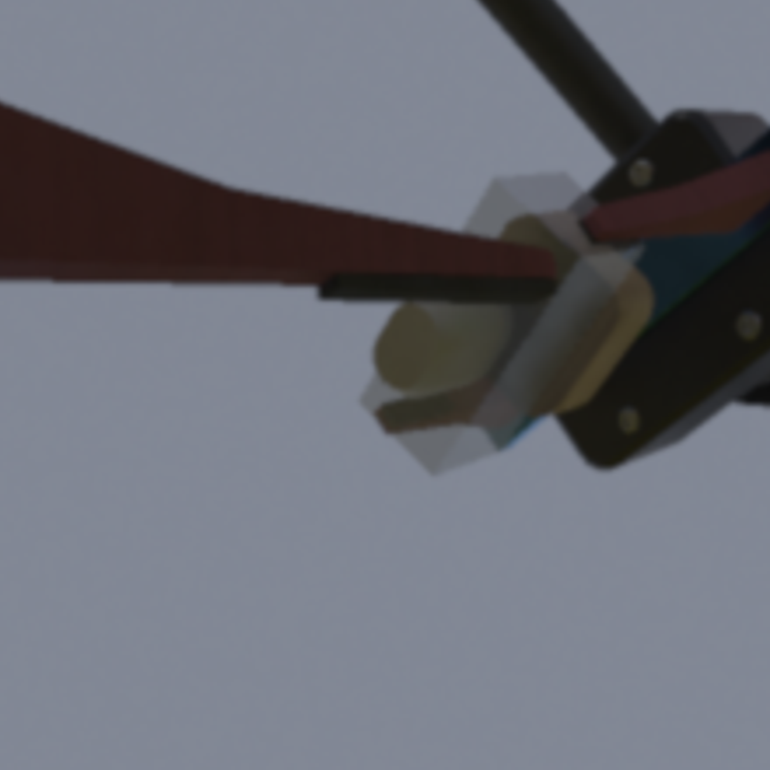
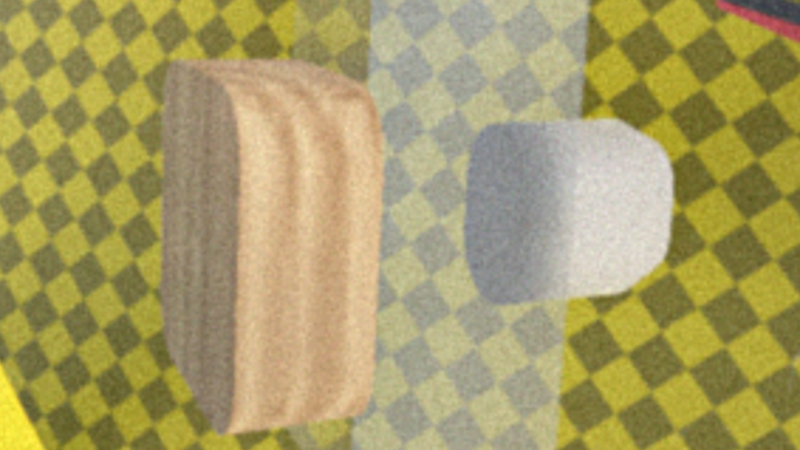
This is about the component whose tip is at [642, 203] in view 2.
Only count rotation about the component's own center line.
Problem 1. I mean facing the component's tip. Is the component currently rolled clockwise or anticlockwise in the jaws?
anticlockwise
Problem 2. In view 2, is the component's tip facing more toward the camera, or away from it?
away
